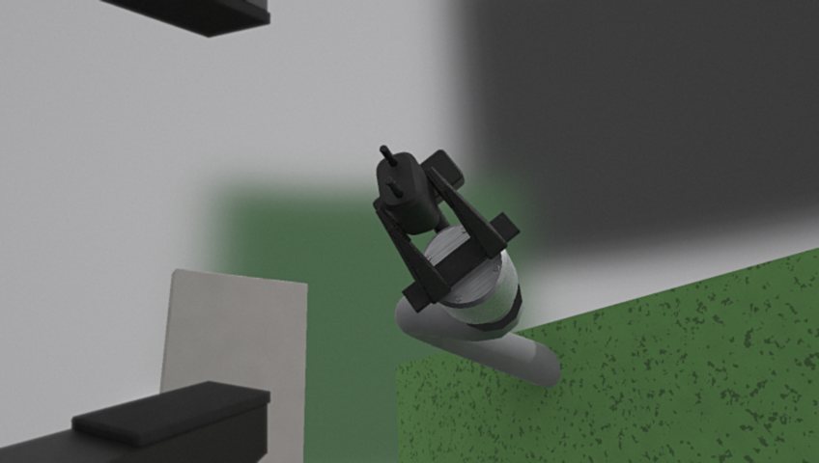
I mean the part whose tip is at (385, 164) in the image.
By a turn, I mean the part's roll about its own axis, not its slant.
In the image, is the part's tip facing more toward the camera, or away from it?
toward
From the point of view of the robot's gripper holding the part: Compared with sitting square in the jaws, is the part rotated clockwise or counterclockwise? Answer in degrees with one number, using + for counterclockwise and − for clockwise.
+24.8
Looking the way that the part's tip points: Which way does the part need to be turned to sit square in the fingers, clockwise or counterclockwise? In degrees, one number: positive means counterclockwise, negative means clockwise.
-24.8
